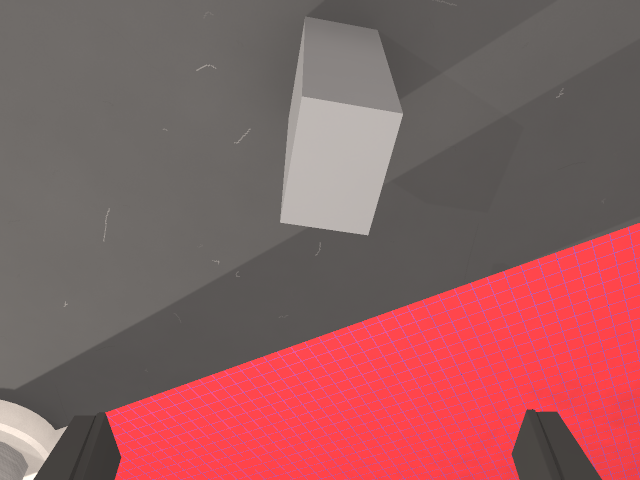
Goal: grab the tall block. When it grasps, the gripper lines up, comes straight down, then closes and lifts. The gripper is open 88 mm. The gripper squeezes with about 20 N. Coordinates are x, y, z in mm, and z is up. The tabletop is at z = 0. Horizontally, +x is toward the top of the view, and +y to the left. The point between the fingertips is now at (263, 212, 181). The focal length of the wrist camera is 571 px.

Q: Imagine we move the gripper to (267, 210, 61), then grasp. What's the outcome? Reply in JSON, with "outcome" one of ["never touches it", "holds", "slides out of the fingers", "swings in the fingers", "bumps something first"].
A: {"outcome": "holds"}

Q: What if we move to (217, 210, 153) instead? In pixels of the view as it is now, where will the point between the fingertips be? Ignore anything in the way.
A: (322, 446)

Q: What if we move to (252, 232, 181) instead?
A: (233, 464)

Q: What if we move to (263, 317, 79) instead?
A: (24, 191)

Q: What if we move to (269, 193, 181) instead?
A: (405, 416)
